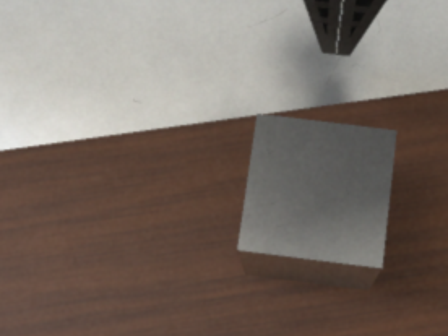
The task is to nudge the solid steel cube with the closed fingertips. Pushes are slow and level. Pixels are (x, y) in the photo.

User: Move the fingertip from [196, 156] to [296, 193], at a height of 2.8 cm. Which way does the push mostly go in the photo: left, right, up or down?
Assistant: right

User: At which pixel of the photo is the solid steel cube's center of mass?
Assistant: [316, 207]

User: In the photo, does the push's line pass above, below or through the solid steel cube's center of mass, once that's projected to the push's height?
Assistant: Through it

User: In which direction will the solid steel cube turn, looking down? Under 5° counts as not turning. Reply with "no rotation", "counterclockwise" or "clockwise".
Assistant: no rotation
